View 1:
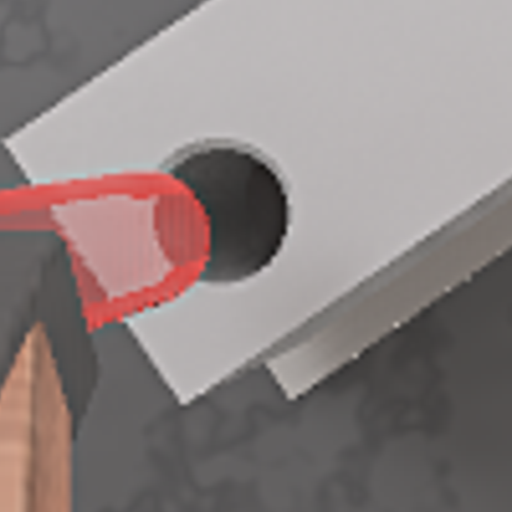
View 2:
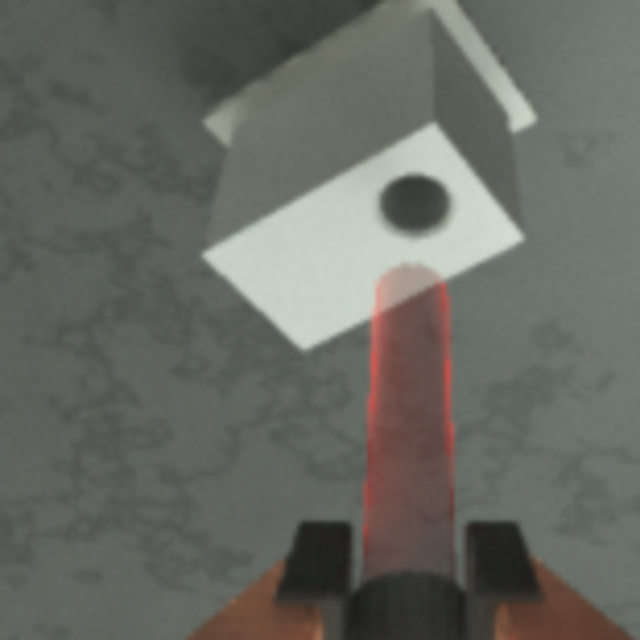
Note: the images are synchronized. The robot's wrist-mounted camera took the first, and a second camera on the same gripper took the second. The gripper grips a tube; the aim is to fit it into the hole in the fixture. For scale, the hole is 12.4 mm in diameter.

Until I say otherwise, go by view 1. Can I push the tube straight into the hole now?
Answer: Yes. It's lined up and straight, so slide it straight in.
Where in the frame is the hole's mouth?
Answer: [218, 217]
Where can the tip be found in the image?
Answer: [145, 238]
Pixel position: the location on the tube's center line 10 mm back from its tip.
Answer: [101, 249]
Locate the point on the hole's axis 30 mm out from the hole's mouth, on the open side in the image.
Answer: [103, 245]
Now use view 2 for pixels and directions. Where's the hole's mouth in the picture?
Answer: [414, 206]
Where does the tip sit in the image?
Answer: [411, 288]
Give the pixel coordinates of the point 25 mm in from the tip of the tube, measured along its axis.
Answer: [410, 406]
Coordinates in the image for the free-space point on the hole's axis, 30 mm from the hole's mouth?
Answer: [414, 325]
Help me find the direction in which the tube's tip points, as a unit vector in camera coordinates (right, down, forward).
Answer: [-0.05, -0.65, 0.76]
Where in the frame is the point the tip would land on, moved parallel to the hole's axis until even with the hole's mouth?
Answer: [411, 206]
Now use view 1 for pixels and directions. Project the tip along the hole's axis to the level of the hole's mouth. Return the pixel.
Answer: [223, 218]
